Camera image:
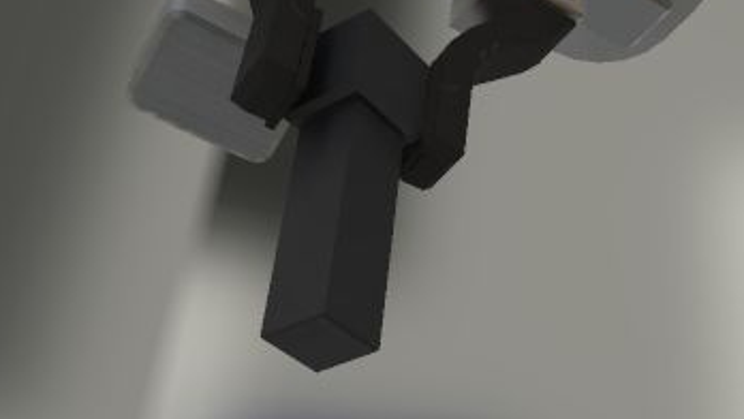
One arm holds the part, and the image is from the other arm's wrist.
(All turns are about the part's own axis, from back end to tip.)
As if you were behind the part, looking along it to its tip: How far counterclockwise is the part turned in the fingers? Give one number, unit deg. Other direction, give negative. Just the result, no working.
23

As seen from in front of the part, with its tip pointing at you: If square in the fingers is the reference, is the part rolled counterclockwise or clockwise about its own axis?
Clockwise

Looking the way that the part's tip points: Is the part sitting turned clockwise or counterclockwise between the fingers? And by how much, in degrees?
23° counterclockwise

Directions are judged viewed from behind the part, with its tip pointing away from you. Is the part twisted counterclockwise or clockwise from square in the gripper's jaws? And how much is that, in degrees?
23° counterclockwise
